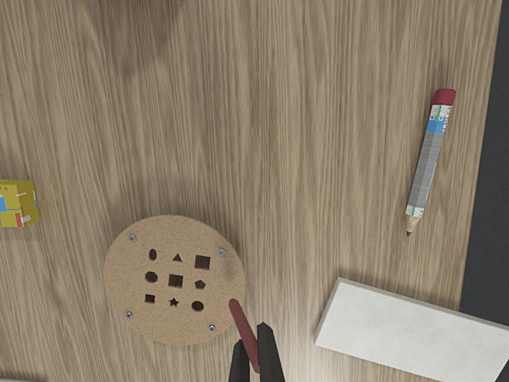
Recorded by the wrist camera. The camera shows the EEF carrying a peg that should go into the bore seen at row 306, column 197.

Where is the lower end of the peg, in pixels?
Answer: (232, 301)
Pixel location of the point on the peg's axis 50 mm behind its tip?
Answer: (254, 351)
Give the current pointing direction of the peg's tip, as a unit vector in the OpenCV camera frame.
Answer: [-0.29, -0.13, 0.95]
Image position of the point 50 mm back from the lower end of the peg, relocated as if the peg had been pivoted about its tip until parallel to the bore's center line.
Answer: (219, 362)
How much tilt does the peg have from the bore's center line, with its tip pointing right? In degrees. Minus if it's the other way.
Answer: -17
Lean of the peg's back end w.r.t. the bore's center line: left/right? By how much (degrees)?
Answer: right, 17°
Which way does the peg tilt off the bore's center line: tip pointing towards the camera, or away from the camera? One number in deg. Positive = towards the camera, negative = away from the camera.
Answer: -11
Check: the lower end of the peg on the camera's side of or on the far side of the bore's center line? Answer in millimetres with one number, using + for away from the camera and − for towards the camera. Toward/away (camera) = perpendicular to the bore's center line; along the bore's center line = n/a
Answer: -17.7
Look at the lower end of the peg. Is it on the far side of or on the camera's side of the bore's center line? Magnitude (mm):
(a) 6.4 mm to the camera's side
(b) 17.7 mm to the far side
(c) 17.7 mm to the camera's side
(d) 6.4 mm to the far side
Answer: c
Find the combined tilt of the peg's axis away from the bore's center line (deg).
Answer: 21°
